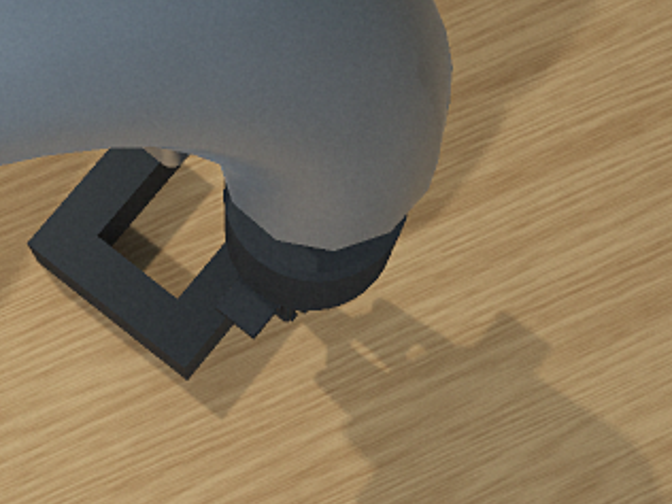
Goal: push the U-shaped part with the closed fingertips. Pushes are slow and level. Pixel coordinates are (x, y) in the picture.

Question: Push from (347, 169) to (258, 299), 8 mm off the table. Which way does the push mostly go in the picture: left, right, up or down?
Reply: down

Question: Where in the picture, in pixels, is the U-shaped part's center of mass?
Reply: (155, 257)

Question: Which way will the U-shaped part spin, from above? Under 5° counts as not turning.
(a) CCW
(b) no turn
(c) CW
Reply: c
